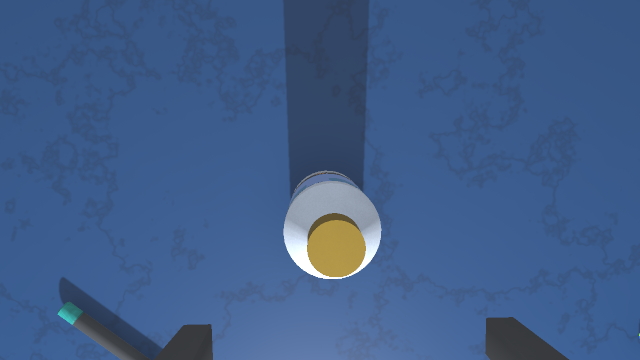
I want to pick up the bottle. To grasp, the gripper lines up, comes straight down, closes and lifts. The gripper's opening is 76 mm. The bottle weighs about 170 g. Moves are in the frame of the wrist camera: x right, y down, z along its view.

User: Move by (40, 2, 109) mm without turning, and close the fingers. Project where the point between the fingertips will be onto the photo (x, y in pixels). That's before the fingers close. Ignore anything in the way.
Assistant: (411, 265)

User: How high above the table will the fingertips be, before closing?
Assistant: 99 mm

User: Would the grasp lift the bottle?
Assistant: No
